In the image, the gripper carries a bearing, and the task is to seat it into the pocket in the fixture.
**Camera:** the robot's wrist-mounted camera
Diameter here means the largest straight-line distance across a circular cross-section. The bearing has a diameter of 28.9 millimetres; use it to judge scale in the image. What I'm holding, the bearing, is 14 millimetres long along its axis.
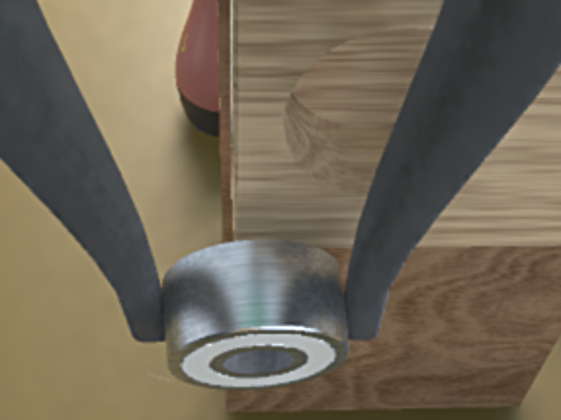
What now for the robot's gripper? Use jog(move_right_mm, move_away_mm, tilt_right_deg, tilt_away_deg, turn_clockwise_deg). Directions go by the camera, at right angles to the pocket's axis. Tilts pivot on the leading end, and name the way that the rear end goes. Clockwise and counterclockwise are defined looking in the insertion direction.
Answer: jog(22.3, -25.7, -1, -13, 0)
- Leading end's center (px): [251, 281]
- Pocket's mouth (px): [390, 120]
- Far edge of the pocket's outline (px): [388, 194]
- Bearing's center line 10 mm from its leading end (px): [256, 339]
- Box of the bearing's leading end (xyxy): [162, 239, 340, 316]
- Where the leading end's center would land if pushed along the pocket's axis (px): [250, 254]
